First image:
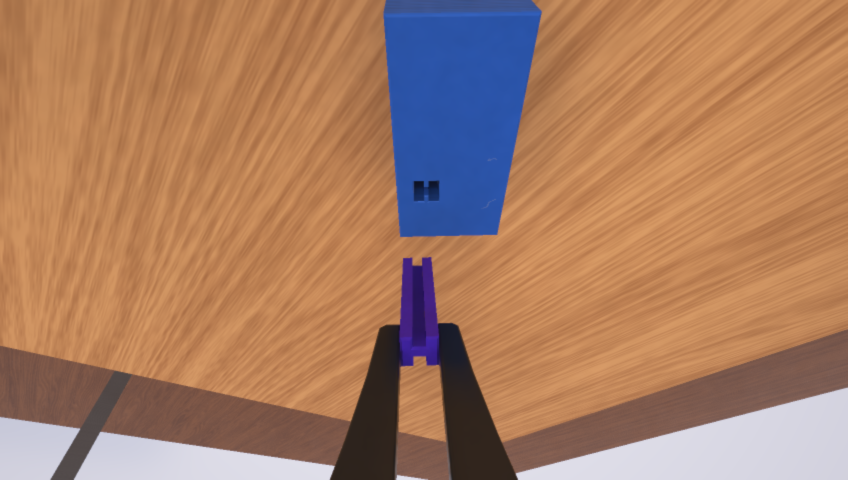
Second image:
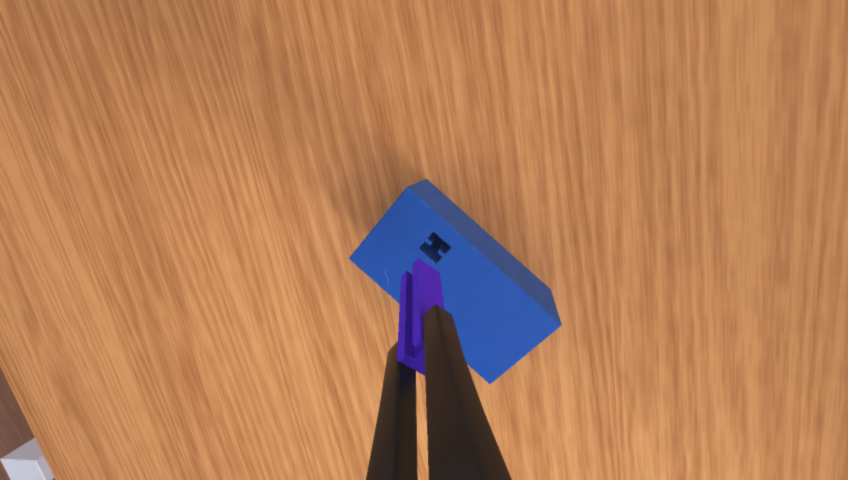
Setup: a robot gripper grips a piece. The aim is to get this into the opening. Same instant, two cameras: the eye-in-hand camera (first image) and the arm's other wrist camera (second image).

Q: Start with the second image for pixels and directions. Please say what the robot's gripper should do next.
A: Swing the piece's tail end 14° left and 12° up in the image, pivoting on its tip. Move the piece 2.8 mm left and 2.5 mm down in the image. Then push it straight in.
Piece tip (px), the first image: (417, 268)
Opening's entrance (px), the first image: (426, 191)
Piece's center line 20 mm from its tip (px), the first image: (418, 311)
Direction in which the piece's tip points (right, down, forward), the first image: [-0.03, -0.45, 0.89]
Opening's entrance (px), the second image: (434, 248)
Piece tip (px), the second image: (420, 273)
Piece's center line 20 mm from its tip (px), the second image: (422, 317)
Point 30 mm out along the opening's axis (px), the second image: (416, 273)
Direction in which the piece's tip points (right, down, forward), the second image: [-0.03, -0.45, 0.89]
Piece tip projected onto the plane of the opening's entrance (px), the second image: (441, 242)
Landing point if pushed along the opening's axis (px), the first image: (416, 190)
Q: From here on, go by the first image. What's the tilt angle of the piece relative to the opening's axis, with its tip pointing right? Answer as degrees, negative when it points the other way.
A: -1
